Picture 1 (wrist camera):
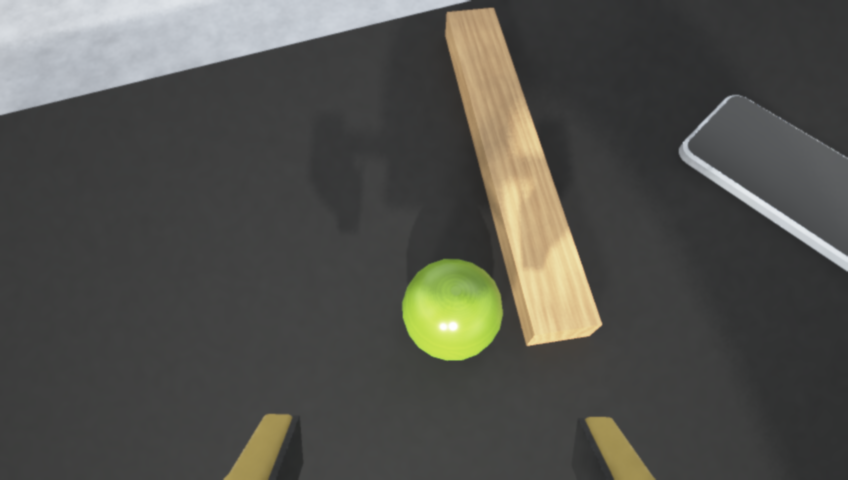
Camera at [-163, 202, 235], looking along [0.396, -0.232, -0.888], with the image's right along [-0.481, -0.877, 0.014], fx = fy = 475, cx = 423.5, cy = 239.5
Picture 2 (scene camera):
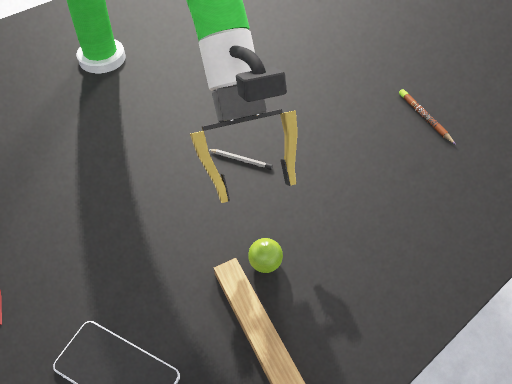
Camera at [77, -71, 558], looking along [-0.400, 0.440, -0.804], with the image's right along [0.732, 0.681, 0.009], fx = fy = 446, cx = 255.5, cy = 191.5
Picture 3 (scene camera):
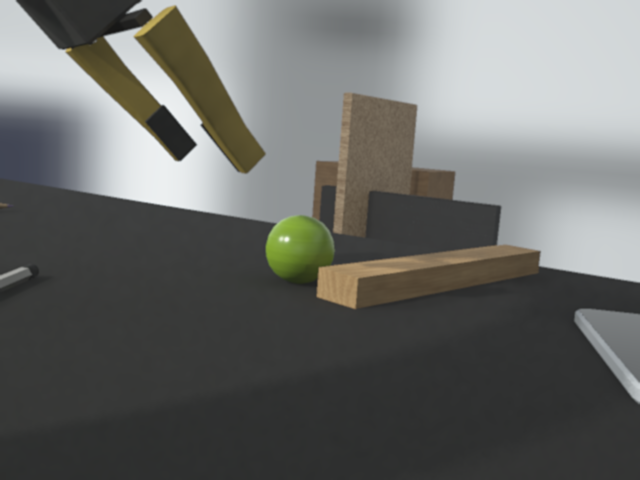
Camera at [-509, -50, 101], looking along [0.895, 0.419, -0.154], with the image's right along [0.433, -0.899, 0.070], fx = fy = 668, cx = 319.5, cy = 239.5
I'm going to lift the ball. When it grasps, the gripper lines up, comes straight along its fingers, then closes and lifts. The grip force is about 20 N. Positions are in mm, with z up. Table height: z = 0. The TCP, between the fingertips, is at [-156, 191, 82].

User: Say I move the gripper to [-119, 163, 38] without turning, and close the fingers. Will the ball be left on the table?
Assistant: Yes.

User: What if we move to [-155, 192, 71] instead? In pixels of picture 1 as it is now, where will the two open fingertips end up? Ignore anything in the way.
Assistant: [305, 440] and [559, 442]
